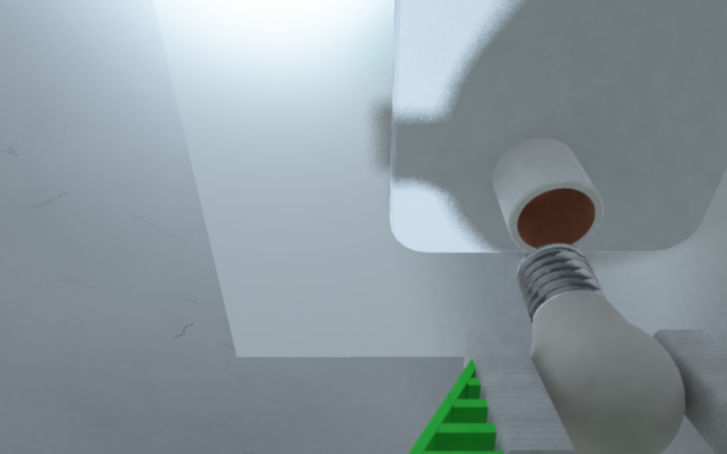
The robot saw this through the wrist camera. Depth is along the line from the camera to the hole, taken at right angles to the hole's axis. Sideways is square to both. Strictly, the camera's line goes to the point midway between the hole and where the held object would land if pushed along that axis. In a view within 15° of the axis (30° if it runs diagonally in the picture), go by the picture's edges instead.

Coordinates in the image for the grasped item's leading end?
[550, 268]
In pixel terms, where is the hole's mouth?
[555, 220]
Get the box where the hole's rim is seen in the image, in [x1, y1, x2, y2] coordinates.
[517, 188, 595, 249]
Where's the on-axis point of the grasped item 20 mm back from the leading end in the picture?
[583, 346]
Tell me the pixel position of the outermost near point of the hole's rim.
[544, 192]
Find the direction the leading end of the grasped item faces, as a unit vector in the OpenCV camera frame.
[0.00, -0.61, 0.79]
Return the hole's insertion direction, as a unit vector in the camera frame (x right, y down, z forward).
[0.00, -0.61, 0.79]
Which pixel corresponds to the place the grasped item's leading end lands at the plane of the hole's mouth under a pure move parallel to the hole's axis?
[541, 245]
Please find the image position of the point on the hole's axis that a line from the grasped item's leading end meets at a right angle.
[566, 242]
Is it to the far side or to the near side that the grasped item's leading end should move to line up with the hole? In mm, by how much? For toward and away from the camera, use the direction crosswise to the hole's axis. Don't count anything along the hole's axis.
5 mm to the near side
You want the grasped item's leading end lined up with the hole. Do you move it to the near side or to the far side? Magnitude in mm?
5 mm to the near side
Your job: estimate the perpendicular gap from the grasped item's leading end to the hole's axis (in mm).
7
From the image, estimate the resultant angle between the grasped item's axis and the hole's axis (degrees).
0
